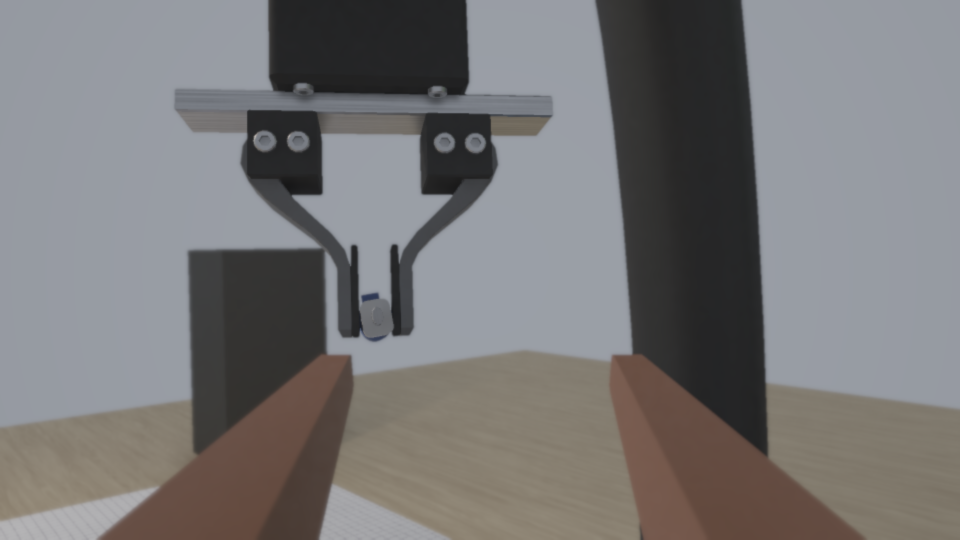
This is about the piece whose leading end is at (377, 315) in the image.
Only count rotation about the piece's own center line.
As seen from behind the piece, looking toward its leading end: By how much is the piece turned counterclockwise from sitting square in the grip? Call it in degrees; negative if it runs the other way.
-8.6
